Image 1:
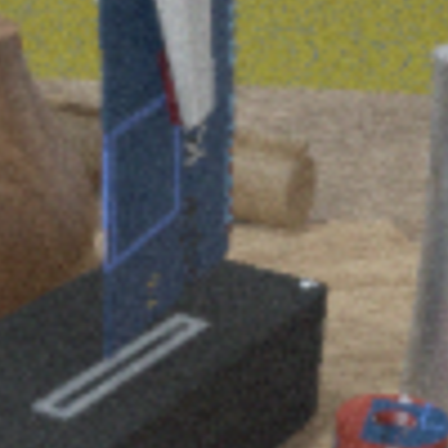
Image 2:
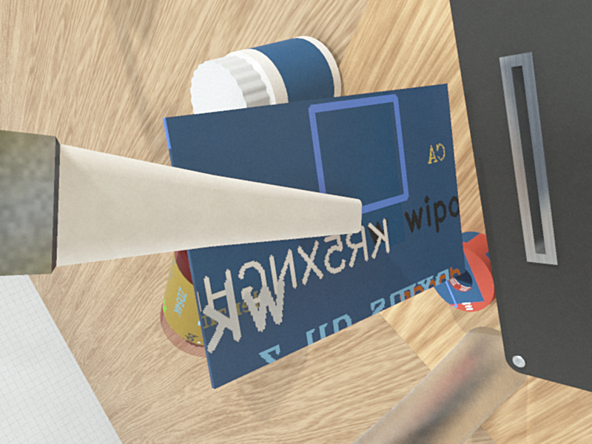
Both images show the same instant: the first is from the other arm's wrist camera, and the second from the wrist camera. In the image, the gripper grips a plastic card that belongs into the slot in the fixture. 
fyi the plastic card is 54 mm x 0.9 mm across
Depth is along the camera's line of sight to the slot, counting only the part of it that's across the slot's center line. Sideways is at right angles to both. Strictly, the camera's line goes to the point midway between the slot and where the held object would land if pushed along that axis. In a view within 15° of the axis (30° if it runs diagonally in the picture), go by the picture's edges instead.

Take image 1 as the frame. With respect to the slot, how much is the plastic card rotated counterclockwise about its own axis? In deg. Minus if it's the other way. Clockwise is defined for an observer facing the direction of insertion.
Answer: 1

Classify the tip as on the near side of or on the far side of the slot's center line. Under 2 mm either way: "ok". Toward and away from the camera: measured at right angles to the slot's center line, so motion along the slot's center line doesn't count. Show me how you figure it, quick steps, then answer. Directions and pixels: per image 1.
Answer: Image 1: tip at [172, 301], slot at [126, 362]
Image 2: tip at [455, 180], slot at [529, 164]
Let g be the gap along the axis, d the offset away from image 1's camera, and s the offset to the right in image 1
s ≈ 9.8 mm
In image 1 it looks 13.7 mm out along the axis: 0.9 g + 0.43 d - 0.01 s = 13.7
In image 2 it looks -7.6 mm across the axis (down is positive): 1.0 d - 0.01 s = -7.6
Solving: g = 18.9 mm, d = -7.5 mm
Final answer: near side

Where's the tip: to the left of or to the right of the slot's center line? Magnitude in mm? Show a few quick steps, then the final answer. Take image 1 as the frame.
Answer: Tip at [172, 301], slot at [126, 362]
Gap along the axis ≈ 18.8 mm
Pushed straight in, it lands at [168, 379]
Its miss has a component of 43.2 px right
Scale that way ≈ 4.41 px/mm
Offset = 43.2 / 4.41 = 9.8 mm
Final answer: 9.8 mm right

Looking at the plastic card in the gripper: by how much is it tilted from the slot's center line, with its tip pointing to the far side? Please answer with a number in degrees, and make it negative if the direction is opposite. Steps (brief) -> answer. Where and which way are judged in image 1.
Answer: If it were straight, the plastic card would be seen about 67° from end-on
It's seen about 59° from end-on
Its tail end leans 67 - 59 = 8° to the near side, so its tip points to the far side
Final answer: 8

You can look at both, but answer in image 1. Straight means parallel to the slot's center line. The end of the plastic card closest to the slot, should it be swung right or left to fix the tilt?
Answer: It should be swung left.

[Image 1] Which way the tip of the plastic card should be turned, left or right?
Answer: It should be turned to the left.
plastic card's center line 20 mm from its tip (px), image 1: [173, 221]
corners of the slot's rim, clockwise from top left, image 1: [50, 406], [182, 321], [193, 324], [62, 410]
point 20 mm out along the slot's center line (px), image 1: [129, 281]
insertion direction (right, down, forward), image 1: [0.02, 0.93, 0.37]
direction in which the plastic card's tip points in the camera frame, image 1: [0.08, 0.86, 0.50]
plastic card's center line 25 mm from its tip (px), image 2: [397, 197]
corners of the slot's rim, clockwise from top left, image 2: [511, 67], [522, 65], [546, 254], [535, 253]
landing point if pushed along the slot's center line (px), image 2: [489, 160]

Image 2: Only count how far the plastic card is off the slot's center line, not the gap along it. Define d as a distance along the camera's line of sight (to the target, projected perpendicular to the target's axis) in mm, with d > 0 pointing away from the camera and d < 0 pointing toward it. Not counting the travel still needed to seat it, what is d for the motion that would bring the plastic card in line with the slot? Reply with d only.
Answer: -10.1

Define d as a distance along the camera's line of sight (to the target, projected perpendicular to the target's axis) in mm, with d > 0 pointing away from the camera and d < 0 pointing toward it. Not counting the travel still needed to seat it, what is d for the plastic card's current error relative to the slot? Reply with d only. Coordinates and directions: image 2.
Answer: 10.1
